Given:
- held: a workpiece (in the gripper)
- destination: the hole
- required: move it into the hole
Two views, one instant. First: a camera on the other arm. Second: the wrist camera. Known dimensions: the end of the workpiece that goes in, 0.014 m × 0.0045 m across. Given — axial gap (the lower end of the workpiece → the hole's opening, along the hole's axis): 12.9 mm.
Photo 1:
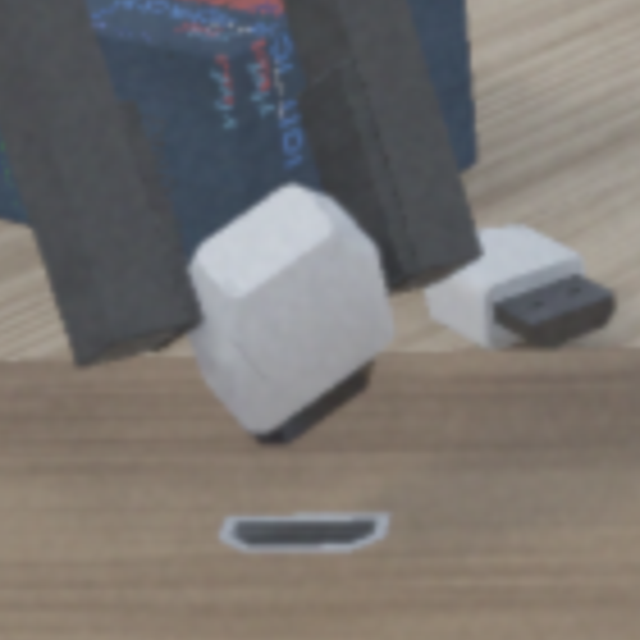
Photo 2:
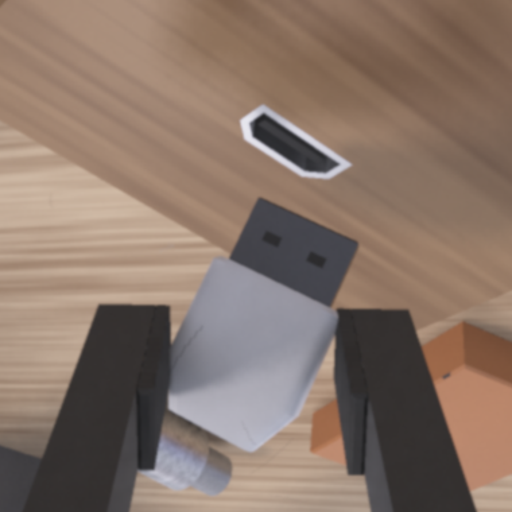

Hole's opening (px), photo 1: (302, 533)
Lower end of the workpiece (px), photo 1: (314, 402)
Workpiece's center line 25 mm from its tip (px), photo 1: (270, 261)
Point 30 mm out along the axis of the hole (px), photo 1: (265, 247)
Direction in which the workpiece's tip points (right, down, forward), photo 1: [0.09, 0.34, 0.94]
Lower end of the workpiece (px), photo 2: (309, 221)
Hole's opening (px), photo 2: (291, 146)
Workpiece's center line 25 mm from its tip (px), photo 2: (224, 404)
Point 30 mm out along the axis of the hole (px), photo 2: (270, 340)
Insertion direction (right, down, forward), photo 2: [0.12, -0.73, 0.67]
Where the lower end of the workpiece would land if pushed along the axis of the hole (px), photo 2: (316, 145)
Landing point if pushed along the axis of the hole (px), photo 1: (328, 519)
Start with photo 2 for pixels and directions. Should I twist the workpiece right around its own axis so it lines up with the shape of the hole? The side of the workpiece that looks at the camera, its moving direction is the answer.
Yes
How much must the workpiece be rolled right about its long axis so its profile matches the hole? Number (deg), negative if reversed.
41
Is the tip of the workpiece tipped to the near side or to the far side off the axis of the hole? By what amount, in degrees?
Near side, 29 degrees
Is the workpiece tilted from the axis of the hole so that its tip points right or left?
Right
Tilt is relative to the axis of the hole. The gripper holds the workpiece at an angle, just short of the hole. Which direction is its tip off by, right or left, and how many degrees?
Right, 20 degrees
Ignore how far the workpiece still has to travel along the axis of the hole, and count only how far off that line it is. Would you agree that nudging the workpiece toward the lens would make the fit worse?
Yes
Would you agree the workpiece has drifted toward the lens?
Yes
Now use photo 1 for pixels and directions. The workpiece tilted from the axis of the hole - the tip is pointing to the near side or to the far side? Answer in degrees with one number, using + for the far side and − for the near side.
34
